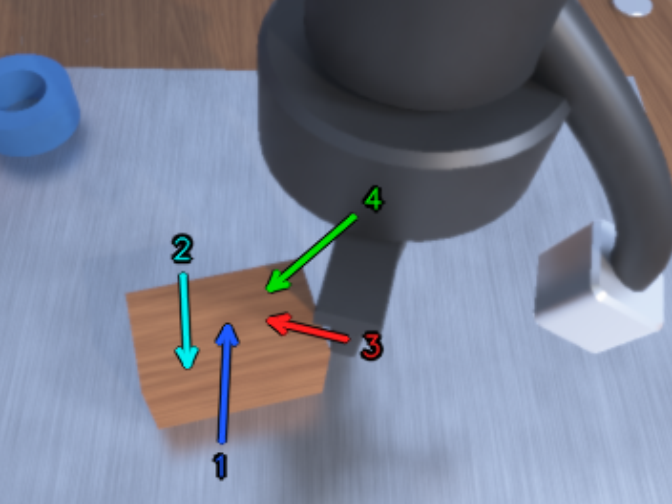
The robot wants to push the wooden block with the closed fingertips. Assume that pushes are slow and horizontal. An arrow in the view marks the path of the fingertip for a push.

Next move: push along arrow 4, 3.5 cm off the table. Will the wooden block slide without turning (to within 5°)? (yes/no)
yes
